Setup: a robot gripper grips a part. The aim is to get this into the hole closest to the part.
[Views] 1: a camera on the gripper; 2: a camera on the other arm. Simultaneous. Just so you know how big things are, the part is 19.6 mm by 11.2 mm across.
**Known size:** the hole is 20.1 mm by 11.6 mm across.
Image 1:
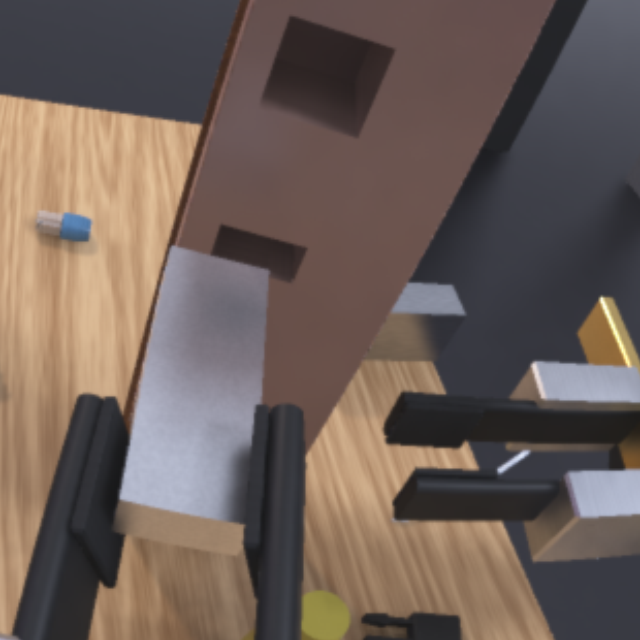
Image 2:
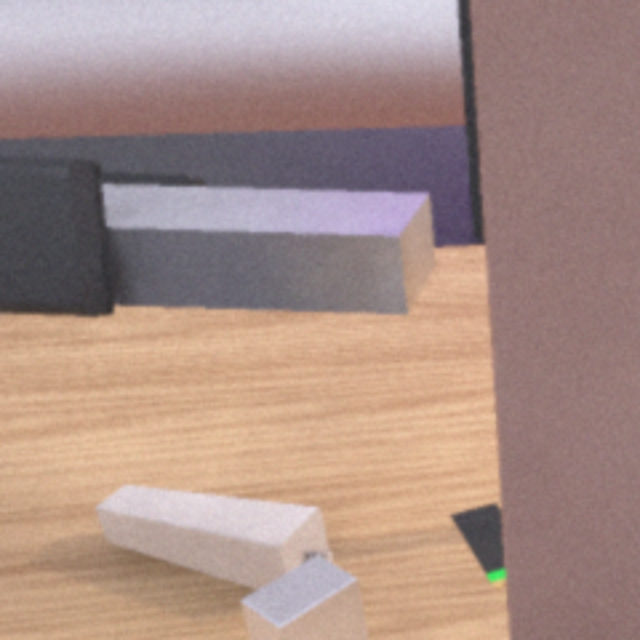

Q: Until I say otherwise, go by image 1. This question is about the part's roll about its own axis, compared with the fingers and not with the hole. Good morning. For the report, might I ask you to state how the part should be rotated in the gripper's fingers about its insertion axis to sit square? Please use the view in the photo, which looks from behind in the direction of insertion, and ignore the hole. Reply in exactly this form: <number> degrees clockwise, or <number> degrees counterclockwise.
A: 19 degrees counterclockwise

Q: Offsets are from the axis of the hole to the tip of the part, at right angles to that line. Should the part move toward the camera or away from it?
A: away

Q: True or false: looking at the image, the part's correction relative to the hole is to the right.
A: True
